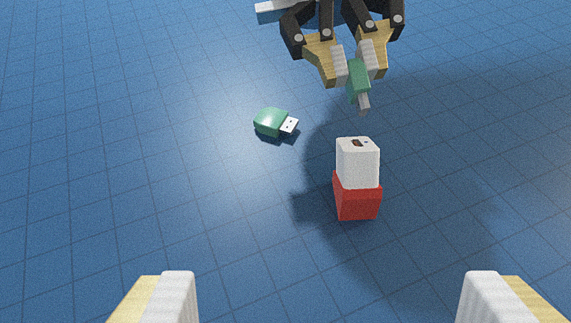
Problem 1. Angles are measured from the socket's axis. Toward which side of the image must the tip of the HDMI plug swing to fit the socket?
Left
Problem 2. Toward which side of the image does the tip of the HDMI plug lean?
Right
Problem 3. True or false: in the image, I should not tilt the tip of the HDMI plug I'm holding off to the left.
False
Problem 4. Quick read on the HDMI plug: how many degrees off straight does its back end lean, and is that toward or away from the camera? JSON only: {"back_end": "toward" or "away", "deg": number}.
{"back_end": "away", "deg": 28}
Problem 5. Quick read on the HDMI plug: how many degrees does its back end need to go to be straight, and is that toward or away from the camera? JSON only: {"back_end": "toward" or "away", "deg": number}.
{"back_end": "toward", "deg": 28}
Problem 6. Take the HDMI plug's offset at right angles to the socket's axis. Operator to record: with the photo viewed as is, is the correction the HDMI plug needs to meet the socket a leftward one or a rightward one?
Leftward
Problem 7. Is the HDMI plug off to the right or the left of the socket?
It's off to the right.
